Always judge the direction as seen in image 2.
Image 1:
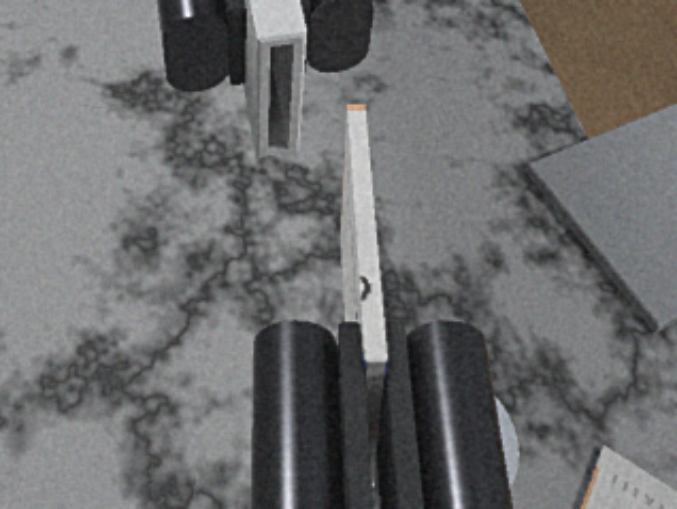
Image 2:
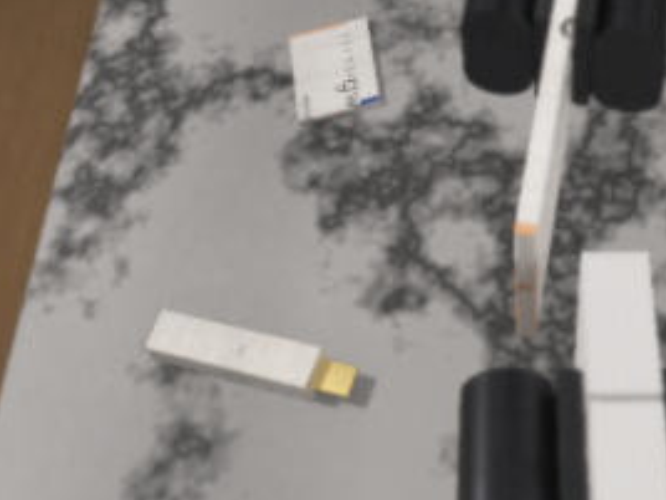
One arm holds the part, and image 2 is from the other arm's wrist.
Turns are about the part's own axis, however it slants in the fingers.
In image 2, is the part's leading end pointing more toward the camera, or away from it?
Toward
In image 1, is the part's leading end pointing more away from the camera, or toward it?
Away
